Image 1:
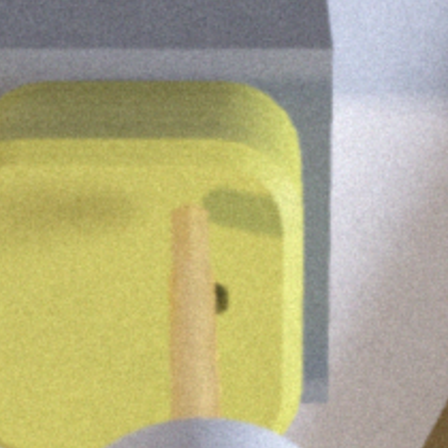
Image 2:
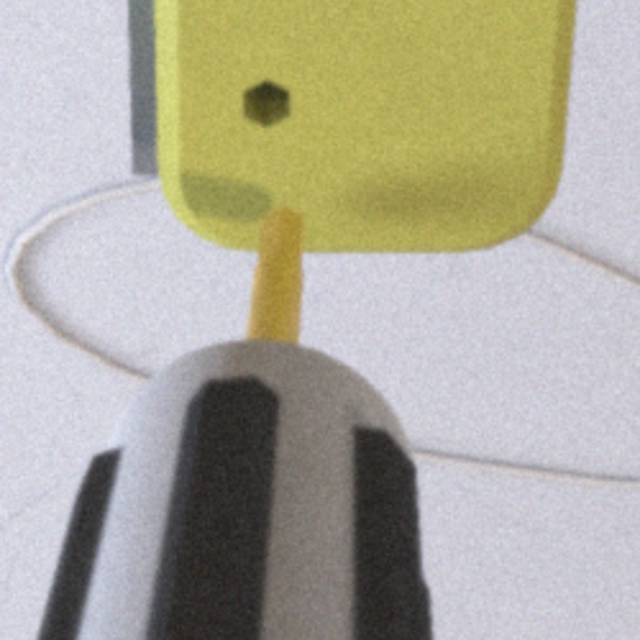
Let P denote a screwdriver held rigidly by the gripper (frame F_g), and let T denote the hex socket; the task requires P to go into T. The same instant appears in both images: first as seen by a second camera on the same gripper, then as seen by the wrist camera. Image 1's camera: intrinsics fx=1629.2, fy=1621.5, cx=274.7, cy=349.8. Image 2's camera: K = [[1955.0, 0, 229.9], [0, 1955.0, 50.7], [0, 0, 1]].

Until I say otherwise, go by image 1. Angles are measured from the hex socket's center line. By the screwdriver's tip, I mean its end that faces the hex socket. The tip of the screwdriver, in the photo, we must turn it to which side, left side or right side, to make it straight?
right
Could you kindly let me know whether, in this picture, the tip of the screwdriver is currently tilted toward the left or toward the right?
The tip is tilted toward the left.
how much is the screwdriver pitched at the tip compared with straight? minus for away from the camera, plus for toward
+9.0°
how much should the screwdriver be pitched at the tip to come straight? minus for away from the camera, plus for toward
-9.0°
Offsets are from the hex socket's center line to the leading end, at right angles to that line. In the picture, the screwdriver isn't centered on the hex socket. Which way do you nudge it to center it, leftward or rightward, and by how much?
Rightward, 2.5 mm
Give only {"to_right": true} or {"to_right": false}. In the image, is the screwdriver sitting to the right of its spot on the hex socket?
{"to_right": false}
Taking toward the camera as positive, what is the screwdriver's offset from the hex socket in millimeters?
9.1 mm
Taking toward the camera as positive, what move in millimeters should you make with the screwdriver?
-9.1 mm
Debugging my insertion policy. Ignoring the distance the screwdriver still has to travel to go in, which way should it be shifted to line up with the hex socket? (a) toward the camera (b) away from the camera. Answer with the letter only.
b
